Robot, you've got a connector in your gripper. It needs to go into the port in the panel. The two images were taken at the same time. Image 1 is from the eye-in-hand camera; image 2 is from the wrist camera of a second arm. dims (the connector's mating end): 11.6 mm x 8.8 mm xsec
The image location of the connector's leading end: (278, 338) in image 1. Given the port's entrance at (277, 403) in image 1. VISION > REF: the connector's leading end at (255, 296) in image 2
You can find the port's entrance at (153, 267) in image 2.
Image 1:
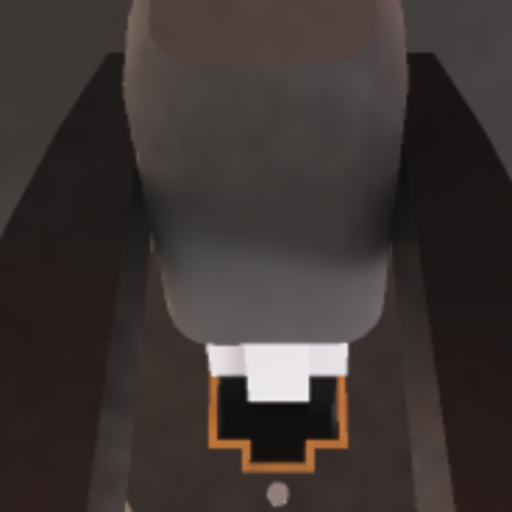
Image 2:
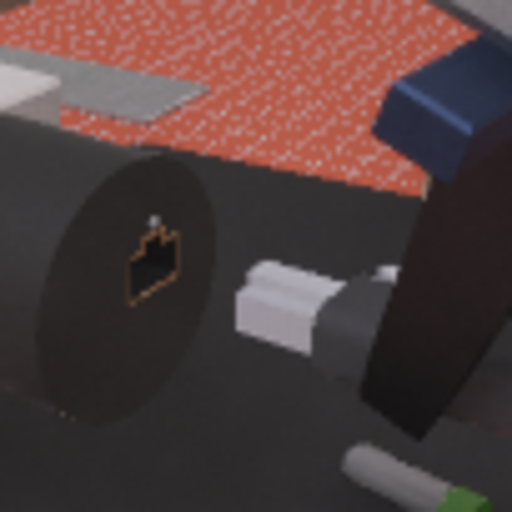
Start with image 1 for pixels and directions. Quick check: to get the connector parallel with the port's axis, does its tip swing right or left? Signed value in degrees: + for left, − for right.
1
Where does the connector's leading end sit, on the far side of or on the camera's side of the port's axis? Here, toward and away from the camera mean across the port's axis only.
camera's side
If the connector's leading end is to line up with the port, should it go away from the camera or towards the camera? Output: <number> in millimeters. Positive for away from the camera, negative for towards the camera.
1
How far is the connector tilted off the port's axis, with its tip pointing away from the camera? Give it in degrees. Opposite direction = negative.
0
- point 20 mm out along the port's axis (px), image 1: (278, 329)
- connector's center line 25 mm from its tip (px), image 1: (273, 216)
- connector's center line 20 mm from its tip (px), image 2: (366, 331)
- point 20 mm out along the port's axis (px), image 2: (252, 301)
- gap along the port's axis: 21 mm
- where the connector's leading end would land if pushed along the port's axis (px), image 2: (153, 262)
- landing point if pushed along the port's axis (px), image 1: (277, 413)
